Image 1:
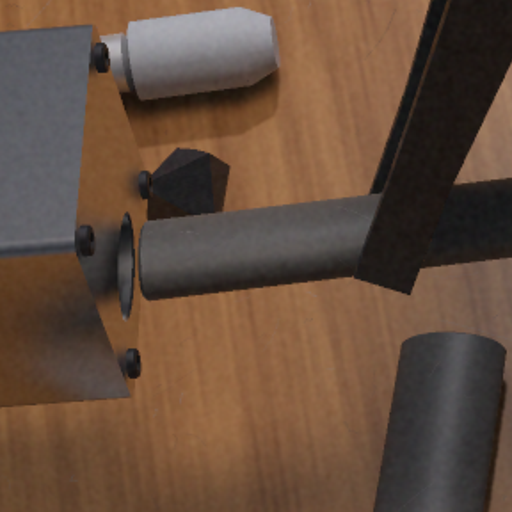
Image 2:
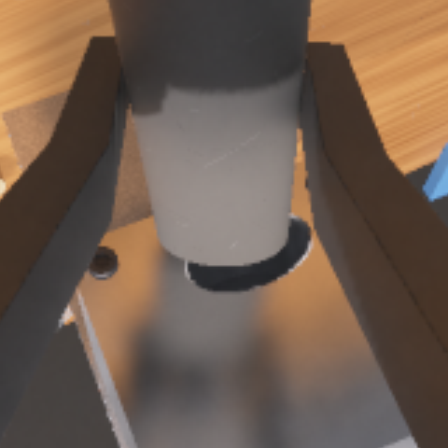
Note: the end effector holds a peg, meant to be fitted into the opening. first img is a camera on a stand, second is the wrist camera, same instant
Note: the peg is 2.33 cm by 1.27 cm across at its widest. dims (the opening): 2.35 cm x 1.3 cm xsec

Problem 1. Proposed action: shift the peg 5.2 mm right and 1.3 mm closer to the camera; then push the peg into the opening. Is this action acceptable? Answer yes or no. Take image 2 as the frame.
No. Swing the peg's tail end 4° right, pivoting on its tip. Twist it 25° counterclockwise, as seen from its tail end. Then make that move, and slide it straight in.
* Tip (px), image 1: (144, 261)
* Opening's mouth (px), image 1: (126, 266)
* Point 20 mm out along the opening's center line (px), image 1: (228, 258)
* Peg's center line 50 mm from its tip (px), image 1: (397, 231)
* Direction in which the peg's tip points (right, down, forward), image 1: [-0.99, 0.12, -0.02]
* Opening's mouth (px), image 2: (249, 251)
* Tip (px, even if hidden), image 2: (222, 234)
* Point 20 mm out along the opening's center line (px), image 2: (257, 202)
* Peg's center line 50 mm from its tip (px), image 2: (213, 85)
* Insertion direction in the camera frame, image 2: [0.06, 0.53, 0.85]
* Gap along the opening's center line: 2.5 mm
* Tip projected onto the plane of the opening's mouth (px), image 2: (221, 239)
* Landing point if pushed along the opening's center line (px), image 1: (131, 262)
